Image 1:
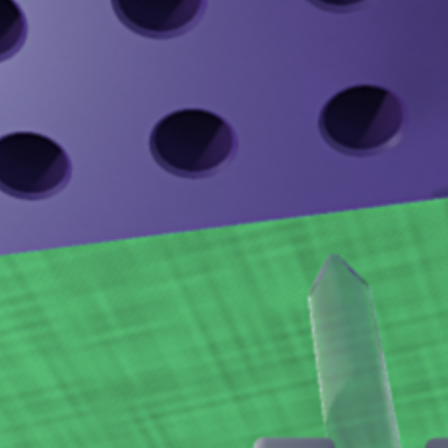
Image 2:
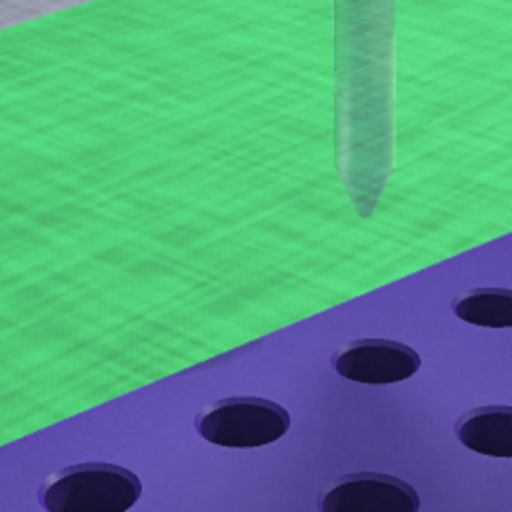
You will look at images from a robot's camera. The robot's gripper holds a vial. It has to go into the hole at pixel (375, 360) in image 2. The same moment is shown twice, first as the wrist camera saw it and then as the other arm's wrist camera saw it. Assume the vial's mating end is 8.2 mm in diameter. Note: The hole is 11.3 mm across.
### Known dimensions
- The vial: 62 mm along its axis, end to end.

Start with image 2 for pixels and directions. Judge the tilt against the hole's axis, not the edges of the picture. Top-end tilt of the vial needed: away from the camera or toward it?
The top end needs tilting 2° away from the camera.
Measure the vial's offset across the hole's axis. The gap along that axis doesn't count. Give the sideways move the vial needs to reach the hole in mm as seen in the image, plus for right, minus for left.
+2.1 mm
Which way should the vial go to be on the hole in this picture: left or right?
right
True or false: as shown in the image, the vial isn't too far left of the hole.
False
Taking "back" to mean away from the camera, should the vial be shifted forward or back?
forward
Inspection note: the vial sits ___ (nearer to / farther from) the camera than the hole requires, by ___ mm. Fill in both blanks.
Farther from, 11.6 mm
